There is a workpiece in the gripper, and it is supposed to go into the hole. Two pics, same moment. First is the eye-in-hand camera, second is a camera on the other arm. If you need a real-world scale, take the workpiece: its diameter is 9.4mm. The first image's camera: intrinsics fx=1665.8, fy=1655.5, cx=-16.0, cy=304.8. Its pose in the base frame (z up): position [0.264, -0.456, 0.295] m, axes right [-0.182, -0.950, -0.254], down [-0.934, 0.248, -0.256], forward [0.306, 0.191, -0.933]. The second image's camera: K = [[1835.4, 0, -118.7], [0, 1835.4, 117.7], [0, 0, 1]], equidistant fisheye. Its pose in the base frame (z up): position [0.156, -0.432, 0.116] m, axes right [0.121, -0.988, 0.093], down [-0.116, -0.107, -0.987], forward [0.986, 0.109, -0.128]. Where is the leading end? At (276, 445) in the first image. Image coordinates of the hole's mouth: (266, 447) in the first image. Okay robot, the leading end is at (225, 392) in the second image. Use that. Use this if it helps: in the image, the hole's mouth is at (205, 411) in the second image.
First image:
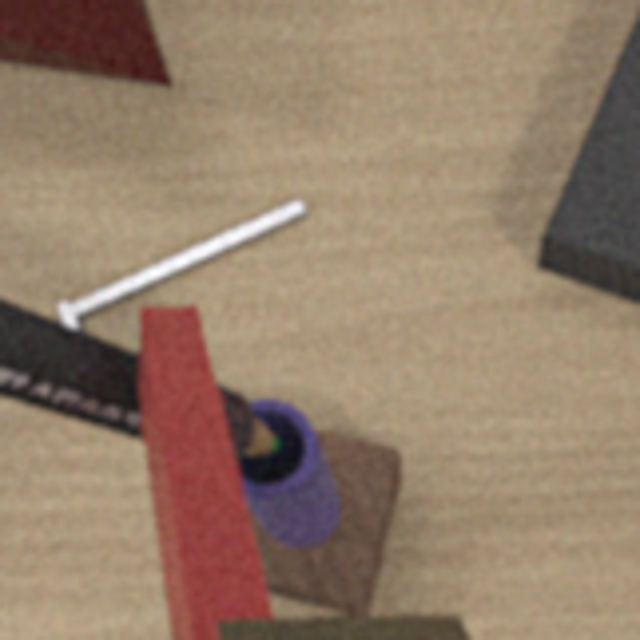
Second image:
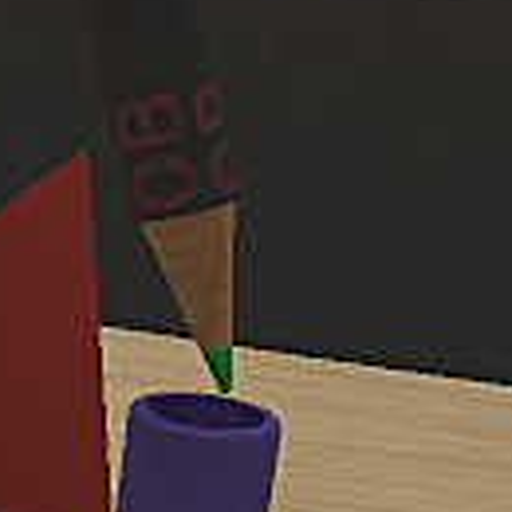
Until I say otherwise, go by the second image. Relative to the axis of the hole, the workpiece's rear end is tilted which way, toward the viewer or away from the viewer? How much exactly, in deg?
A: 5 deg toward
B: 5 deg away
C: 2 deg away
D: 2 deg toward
C
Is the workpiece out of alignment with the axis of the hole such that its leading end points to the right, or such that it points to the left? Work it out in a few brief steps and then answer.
Leading end at (225, 392)
30 mm back along its center line: (149, 45)
If it were straight, that would be at (270, 39)
The difference has a component of 120.0 px to the left
At about 12.05 px/mm, that's 120.0 / 12.05 = 10.0 mm
Its rear end leans asin(10.0 / 30) = 19° that way, so its leading end points to the right
Answer: right
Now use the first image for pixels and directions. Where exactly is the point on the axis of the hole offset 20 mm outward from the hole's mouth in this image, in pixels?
(250, 418)
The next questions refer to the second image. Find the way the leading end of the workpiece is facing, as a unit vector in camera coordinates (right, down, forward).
[0.23, 0.97, 0.02]
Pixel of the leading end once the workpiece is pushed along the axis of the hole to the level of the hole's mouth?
(222, 415)
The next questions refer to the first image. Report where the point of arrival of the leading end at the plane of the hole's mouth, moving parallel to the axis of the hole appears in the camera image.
(277, 448)
